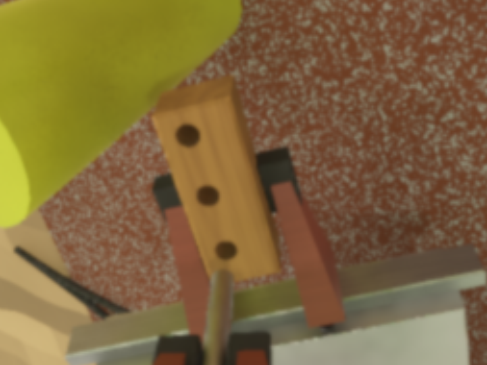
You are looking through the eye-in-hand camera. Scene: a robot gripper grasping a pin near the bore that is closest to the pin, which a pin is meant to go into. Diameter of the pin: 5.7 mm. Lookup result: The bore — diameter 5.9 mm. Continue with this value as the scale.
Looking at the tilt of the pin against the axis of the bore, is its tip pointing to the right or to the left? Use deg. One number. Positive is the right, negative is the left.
0
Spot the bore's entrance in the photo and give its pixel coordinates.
(226, 250)
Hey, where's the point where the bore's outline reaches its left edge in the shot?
(214, 249)
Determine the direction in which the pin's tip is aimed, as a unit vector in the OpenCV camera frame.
[-0.02, -0.51, 0.86]
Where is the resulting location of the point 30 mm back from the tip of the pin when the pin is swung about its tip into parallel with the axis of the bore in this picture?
(214, 357)
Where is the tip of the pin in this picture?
(223, 278)
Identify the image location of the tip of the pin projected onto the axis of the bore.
(224, 269)
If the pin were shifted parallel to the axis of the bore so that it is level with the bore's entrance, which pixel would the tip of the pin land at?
(225, 259)
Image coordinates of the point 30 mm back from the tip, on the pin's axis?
(215, 357)
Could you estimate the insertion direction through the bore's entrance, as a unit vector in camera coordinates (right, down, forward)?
[-0.01, -0.50, 0.86]
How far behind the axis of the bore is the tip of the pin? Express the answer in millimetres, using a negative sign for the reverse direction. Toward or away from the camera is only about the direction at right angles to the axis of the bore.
2.7
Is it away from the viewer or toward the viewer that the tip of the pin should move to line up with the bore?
toward
